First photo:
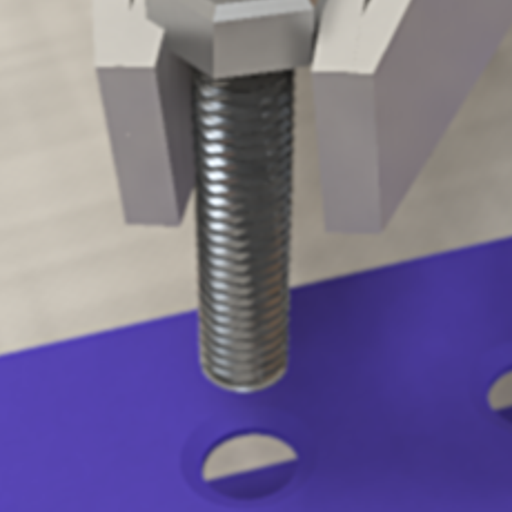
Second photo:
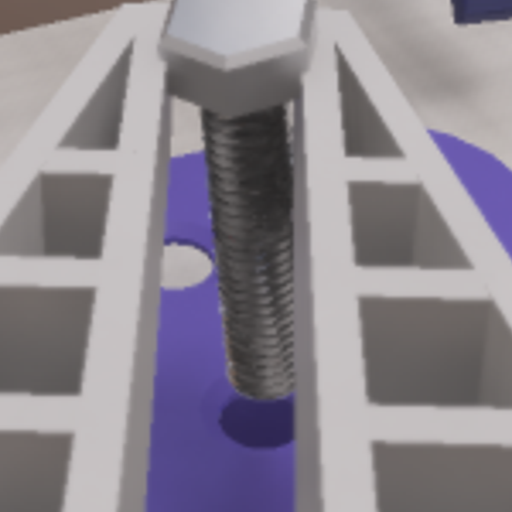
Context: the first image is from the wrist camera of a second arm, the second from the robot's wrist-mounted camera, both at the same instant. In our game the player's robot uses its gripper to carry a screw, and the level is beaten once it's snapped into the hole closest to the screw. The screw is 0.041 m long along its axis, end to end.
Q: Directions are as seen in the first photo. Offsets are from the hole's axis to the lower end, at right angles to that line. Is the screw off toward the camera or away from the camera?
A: away from the camera

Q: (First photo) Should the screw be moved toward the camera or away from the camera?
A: toward the camera

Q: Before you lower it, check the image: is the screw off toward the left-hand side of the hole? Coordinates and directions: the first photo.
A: No

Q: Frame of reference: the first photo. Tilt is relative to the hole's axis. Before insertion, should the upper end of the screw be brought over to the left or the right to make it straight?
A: left

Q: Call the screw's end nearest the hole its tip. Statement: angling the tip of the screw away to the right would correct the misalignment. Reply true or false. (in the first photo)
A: true
